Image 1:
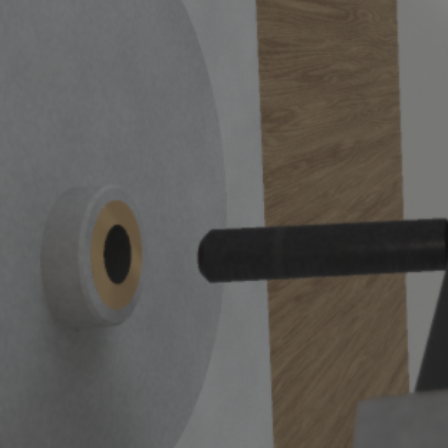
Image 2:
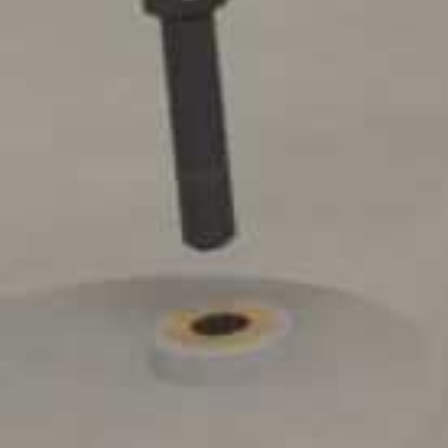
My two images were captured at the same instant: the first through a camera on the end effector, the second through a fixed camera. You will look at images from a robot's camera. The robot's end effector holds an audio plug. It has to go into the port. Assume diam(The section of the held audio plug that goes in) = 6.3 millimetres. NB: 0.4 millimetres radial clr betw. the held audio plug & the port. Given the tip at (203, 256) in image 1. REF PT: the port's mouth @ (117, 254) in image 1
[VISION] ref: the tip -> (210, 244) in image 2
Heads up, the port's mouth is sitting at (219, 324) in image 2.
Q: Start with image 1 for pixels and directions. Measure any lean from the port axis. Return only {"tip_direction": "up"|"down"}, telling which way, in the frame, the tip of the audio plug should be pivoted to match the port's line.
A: {"tip_direction": "down"}
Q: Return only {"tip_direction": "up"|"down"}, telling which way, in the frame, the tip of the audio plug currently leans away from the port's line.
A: {"tip_direction": "up"}
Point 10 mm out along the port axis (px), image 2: (215, 247)
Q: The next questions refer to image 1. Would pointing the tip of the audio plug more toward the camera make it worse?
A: Yes
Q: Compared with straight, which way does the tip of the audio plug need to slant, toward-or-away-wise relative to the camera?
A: Away from the camera
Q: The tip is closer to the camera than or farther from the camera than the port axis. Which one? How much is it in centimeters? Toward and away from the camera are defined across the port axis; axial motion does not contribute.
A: 0.05 cm farther
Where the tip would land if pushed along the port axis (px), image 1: (119, 264)
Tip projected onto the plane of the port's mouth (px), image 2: (214, 321)
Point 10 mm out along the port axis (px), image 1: (202, 246)
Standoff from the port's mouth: 0.99 cm
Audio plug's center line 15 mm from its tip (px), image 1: (330, 250)
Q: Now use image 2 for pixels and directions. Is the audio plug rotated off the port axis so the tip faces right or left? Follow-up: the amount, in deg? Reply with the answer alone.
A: 2° right
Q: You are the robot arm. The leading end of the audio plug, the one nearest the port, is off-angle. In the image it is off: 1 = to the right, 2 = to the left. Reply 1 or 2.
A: 1
